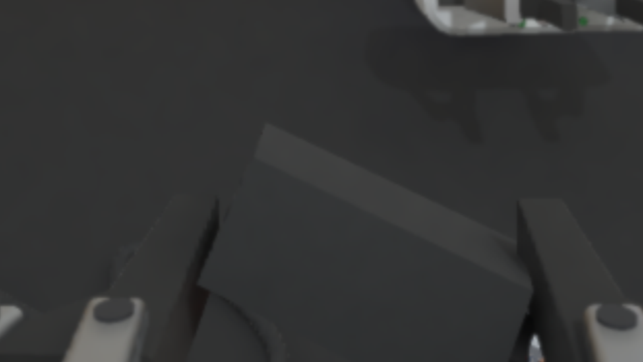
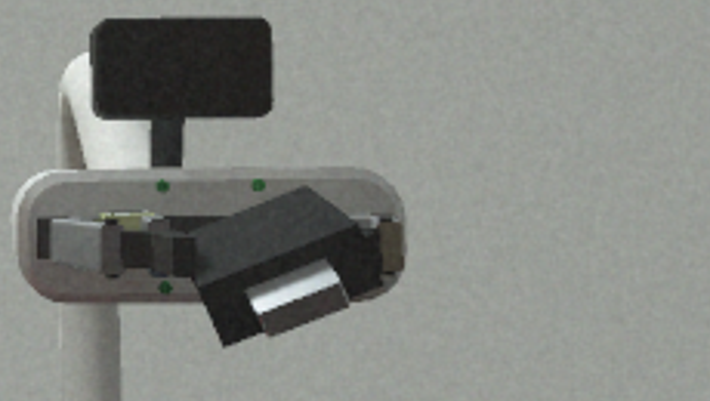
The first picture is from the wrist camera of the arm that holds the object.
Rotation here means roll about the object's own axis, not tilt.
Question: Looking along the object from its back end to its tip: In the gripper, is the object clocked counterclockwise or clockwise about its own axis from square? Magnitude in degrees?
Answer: 23 deg clockwise

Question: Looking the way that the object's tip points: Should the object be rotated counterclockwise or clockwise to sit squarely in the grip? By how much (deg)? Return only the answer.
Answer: 23 deg counterclockwise

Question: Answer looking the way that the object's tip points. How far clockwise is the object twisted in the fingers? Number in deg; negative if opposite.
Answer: 23
